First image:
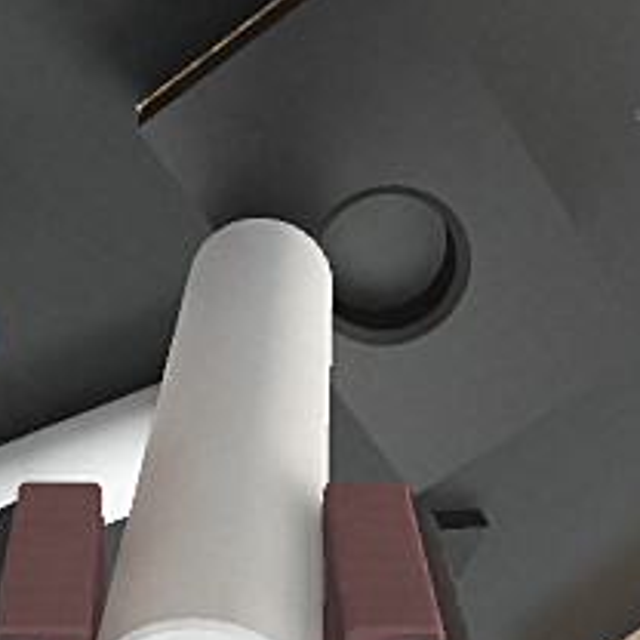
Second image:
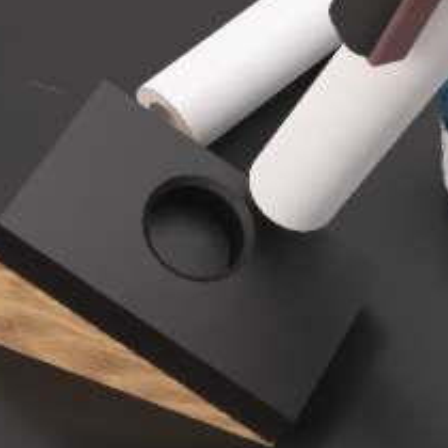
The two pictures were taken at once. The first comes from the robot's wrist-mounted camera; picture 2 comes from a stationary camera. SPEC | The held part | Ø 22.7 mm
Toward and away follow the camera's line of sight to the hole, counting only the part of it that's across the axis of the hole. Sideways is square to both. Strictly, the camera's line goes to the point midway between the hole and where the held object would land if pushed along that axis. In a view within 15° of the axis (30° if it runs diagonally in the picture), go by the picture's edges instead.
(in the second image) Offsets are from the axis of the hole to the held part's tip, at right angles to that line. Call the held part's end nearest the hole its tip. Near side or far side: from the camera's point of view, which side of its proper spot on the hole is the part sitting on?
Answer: Far side
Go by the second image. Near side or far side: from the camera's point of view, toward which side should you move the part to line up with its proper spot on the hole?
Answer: Near side
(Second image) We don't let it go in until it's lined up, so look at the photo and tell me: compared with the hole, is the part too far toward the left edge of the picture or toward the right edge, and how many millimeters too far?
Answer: Toward the right edge, 11.6 mm
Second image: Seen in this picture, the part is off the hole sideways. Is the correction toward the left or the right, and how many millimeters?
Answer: Toward the left, 11.6 mm
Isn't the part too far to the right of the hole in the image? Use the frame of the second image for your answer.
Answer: Yes
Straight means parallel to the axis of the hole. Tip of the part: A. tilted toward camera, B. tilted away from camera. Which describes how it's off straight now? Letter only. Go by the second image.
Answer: A
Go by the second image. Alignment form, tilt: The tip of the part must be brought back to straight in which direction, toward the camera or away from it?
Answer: The tip must be brought back 7° away from the camera.
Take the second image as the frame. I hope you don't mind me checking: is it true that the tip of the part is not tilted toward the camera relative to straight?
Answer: No
